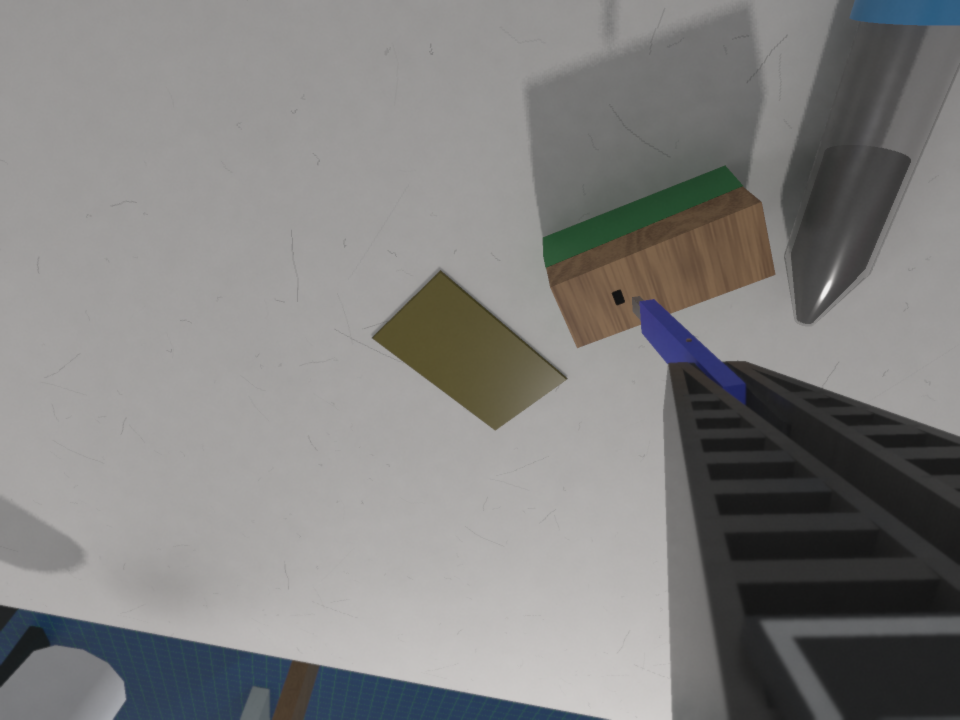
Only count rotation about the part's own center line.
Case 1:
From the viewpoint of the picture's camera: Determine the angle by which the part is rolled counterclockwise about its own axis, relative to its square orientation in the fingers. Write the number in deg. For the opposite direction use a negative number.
7.8
